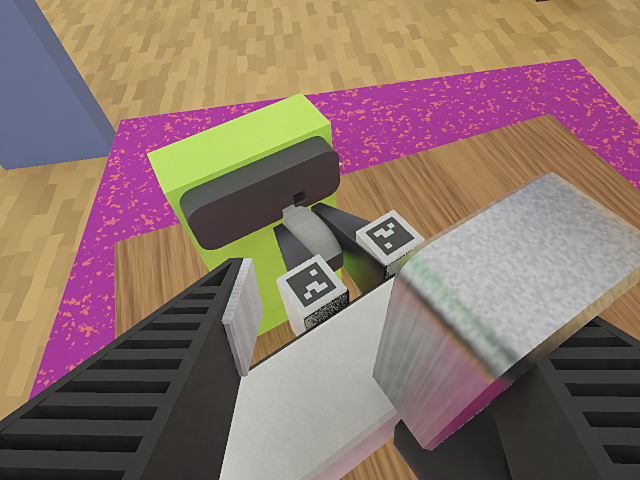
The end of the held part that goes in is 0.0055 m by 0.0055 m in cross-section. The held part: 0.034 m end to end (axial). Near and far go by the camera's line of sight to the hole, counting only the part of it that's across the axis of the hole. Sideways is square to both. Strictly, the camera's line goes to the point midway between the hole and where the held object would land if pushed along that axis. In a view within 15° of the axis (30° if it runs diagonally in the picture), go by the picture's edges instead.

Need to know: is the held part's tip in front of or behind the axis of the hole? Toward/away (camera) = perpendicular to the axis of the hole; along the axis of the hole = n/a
in front
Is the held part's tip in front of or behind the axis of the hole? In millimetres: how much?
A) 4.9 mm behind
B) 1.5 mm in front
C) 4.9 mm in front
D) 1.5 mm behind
C
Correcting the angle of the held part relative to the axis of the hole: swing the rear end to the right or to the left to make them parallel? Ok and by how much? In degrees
left, 4°
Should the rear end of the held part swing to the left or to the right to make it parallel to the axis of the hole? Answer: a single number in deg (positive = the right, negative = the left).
-4
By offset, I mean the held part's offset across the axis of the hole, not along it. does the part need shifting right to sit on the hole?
yes
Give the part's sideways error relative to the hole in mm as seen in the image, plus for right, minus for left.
-7.8 mm
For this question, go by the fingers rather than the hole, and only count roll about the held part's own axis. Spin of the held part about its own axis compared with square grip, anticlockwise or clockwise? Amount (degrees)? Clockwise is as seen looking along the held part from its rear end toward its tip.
Hard to tell from this view: somewhere between 6° clockwise and 25° anticlockwise. I'd look again from closer, or from another side.
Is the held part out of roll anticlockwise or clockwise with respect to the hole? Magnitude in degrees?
Unclear from this view: somewhere between 13° clockwise and 17° anticlockwise. A closer look or another angle would help.
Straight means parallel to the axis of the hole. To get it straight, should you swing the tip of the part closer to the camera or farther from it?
farther
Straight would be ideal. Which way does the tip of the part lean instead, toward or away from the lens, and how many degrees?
Toward the lens, 2°
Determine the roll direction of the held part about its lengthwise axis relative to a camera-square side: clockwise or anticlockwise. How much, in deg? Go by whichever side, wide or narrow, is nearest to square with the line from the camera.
Unclear from this view: somewhere between 37° clockwise and 6° clockwise. A closer look or another angle would help.
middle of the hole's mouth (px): [300, 197]
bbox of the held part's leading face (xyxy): [281, 204, 294, 218]
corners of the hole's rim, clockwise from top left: [293, 195], [305, 190], [306, 199], [295, 204]
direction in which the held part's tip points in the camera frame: [-0.55, -0.65, 0.52]
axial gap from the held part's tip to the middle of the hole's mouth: 6.4 mm
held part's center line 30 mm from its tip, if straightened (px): [321, 259]
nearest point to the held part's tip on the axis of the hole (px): [306, 206]
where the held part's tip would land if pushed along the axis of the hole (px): [281, 201]
